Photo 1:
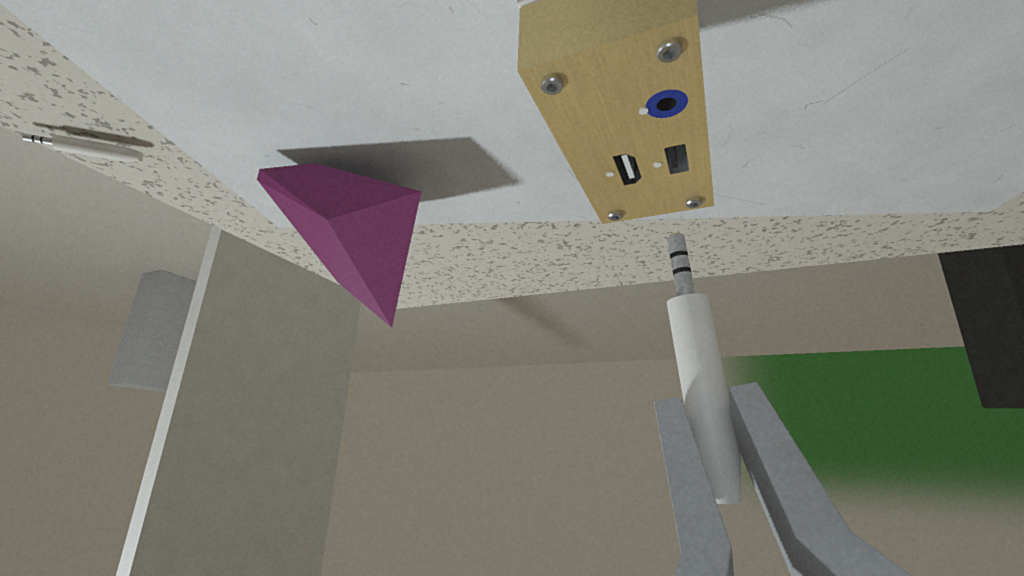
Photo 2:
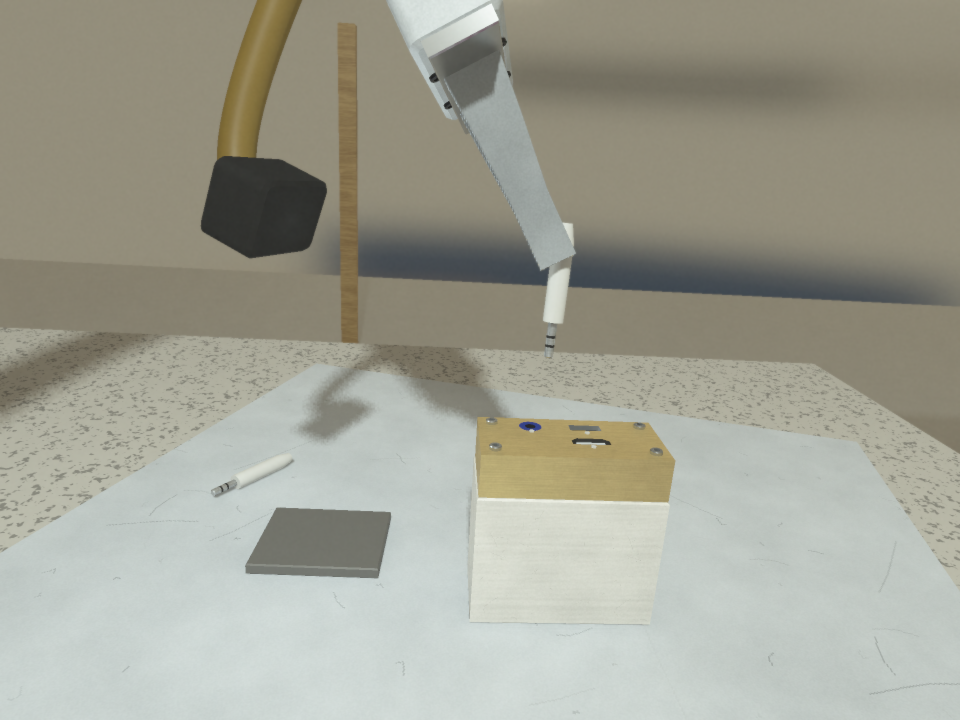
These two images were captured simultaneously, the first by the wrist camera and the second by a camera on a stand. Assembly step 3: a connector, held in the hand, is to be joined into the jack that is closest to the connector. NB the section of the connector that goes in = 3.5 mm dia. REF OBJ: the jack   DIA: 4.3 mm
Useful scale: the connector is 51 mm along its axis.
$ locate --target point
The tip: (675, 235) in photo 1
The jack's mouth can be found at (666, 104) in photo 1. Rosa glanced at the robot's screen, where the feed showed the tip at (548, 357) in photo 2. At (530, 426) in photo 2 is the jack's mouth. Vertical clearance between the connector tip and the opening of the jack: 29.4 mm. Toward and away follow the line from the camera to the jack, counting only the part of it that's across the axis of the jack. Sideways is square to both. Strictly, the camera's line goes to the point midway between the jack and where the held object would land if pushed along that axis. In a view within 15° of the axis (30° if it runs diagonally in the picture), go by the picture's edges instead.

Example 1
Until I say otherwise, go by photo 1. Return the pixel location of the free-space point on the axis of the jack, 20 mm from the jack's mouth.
(673, 183)

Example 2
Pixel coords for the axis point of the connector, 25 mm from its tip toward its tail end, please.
(697, 355)

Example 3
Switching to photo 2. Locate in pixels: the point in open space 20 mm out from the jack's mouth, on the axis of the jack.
(534, 379)

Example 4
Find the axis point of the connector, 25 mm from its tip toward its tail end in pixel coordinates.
(556, 292)

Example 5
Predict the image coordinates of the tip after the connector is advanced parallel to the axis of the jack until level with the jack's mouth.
(541, 427)

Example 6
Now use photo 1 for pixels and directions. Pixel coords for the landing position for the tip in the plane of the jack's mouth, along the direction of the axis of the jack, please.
(664, 118)

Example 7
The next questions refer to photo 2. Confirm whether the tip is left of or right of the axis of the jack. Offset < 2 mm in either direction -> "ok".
Right

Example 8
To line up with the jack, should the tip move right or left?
Left

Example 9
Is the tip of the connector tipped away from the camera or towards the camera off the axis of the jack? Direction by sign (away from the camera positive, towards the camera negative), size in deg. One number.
-5

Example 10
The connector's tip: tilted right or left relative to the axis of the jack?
Left
